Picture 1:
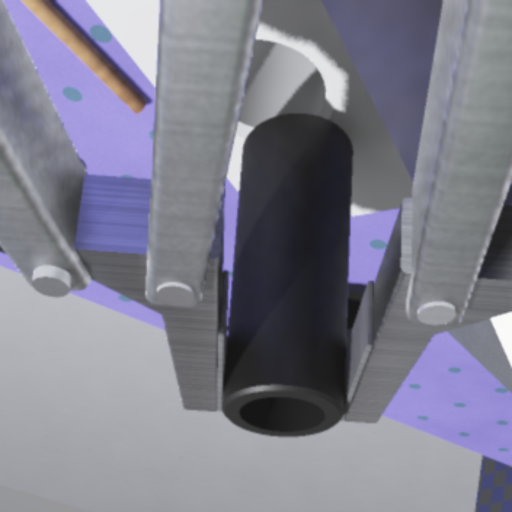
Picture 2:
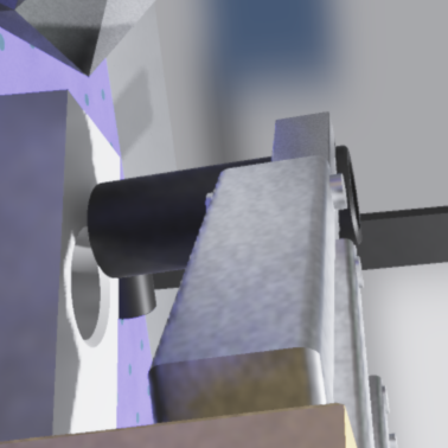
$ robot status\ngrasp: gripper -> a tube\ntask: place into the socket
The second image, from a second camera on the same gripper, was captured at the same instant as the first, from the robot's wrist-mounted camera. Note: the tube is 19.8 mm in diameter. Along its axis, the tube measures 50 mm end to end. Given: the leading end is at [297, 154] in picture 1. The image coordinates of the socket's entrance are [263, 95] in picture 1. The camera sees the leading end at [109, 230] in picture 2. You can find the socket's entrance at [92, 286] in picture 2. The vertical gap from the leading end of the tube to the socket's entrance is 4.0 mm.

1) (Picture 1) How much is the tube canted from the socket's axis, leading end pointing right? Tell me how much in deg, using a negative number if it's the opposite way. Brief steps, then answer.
Leading end at [297, 154]
50 mm back along its center line: [282, 412]
If it were straight, that would be at [245, 414]
The difference has a component of 35.1 px right
At about 6.09 px/mm, that's 35.1 / 6.09 = 5.8 mm
Its back end leans asin(5.8 / 50) = 7° that way, so its leading end points left
=> -7
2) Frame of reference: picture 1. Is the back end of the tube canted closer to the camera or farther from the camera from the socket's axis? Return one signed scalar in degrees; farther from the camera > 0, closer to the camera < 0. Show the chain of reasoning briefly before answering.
If it were straight, the tube would be seen about 53° from end-on
It's seen about 50° from end-on
Its back end leans 53 - 50 = 3° closer to the camera, so its leading end points farther from the camera
=> -3
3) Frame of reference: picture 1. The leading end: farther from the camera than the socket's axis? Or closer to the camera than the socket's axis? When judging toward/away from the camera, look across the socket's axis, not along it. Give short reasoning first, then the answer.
Picture 1: leading end at [297, 154], socket at [263, 95]
Picture 2: leading end at [109, 230], socket at [92, 286]
Let g be the gap along the axis, d the offset away from picture 1's camera, and s the offset to the right in picture 1
s ≈ 7.8 mm
In picture 1 it looks 7.8 mm out along the axis: 0.77 g + 0.64 d - 0.02 s = 7.8
In picture 2 it looks -11.0 mm across the axis (down is positive): -0.66 d - 0.75 s = -11.0
Solving: g = 3.8 mm, d = 7.8 mm
=> Farther
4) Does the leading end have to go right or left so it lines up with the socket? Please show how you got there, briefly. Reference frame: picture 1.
Leading end at [297, 154], socket at [263, 95]
Gap along the axis ≈ 4.0 mm
Pushed straight in, it lands at [301, 135]
Its miss has a component of 44.8 px right
Scale that way ≈ 5.71 px/mm
Offset = 44.8 / 5.71 = 7.8 mm
=> Left
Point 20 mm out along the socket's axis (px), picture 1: [241, 198]
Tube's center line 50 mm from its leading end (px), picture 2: [352, 194]
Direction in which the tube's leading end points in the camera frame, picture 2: [-0.98, 0.15, 0.10]
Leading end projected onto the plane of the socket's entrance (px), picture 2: [90, 231]
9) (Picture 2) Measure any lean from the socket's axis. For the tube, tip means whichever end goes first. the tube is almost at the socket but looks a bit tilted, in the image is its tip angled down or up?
its tip is angled down.
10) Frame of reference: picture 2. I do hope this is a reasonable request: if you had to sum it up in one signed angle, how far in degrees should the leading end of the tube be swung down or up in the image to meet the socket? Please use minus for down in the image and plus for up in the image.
+3°
